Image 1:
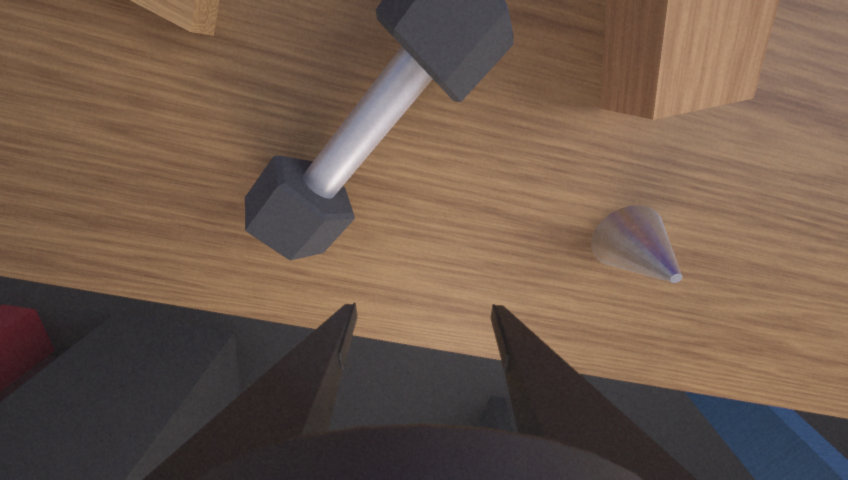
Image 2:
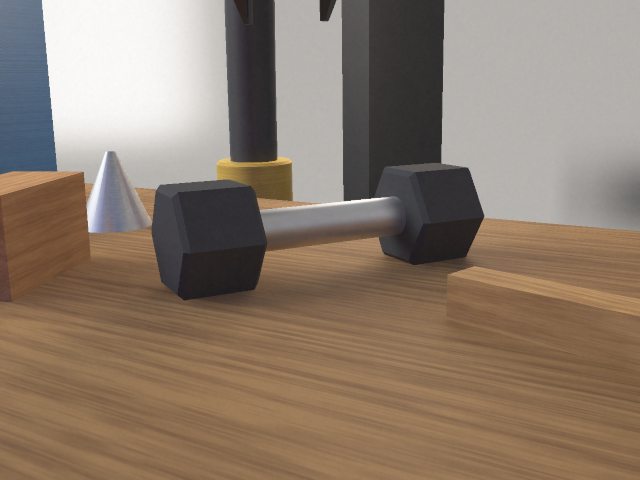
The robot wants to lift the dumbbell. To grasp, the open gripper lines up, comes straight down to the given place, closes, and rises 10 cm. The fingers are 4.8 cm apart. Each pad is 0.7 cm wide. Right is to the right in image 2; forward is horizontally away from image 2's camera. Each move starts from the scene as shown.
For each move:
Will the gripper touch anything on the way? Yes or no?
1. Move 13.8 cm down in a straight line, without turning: No
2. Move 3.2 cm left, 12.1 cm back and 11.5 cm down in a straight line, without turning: Yes
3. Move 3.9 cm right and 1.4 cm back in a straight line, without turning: No
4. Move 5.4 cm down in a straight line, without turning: No
